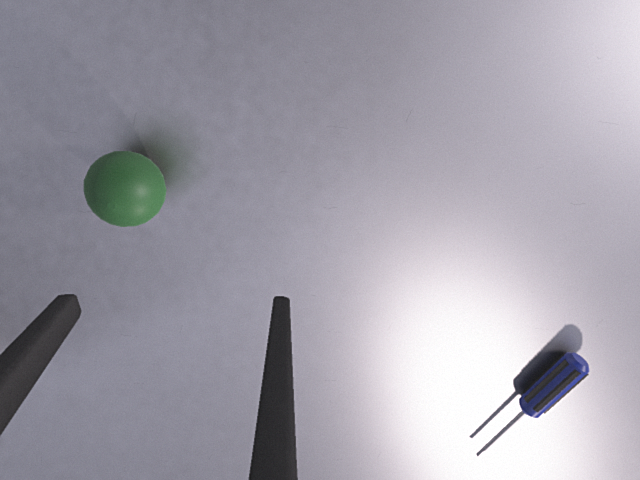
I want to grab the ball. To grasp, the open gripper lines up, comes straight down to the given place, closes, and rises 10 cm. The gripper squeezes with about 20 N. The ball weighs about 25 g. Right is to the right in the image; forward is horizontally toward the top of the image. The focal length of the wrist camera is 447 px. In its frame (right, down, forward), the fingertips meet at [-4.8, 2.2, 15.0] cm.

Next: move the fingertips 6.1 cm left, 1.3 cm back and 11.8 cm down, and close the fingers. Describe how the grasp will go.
It's held firmly, and lifts cleanly.

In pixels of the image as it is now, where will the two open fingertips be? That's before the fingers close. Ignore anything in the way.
[72, 192] and [185, 194]

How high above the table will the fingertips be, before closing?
1.9 cm

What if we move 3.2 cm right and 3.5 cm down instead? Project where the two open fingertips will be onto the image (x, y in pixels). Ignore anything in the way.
[198, 248] and [359, 250]

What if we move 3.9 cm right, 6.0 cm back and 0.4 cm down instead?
[220, 413] and [377, 413]

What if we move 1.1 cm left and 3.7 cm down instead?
[93, 246] and [253, 247]

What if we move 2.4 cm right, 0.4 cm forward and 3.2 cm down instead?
[175, 243] and [341, 245]
